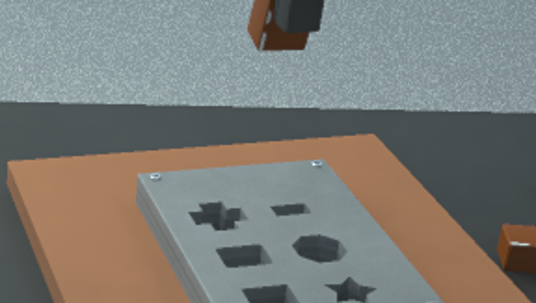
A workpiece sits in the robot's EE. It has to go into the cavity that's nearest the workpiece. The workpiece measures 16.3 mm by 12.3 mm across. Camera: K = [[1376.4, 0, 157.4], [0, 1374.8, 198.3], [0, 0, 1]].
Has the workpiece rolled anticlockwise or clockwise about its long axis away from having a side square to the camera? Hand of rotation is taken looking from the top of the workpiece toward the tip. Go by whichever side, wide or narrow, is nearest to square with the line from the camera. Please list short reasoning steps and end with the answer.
Across its tip, its midline runs from (253, 40) to (297, 40)
Square to the camera, that would run from (252, 34) to (298, 46)
So it's rolled about 27° anticlockwise
Answer: Anticlockwise

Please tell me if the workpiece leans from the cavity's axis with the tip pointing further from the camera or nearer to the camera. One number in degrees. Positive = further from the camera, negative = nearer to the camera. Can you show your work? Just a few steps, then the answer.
Tip at (275, 40)
10 mm back along its center line: (282, 14)
If it were straight, that would be at (278, 10)
The difference has a component of 2.2 px nearer to the camera
At about 1.14 px/mm, that's 2.2 / 1.14 = 1.9 mm
Its top leans asin(1.9 / 10) = 11° that way, so its tip points further from the camera
Answer: 11

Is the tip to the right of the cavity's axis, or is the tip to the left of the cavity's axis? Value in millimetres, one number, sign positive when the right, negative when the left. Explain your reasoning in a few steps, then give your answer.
Tip at (275, 40), cavity at (244, 255)
Gap along the axis ≈ 82.0 mm
Pushed straight in, it lands at (250, 261)
Its miss has a component of 7.2 px to the right
Scale that way ≈ 2.9 px/mm
Offset = 7.2 / 2.9 = 2.5 mm
Answer: 2.5

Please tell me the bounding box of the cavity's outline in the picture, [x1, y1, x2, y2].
[214, 243, 274, 268]

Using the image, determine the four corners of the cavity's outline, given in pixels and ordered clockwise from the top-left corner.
(214, 248), (261, 243), (274, 263), (226, 268)

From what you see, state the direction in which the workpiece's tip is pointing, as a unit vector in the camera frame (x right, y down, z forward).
[-0.16, 0.74, 0.65]

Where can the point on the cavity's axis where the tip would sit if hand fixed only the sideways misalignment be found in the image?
(268, 36)

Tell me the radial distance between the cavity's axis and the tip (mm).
3.9 mm
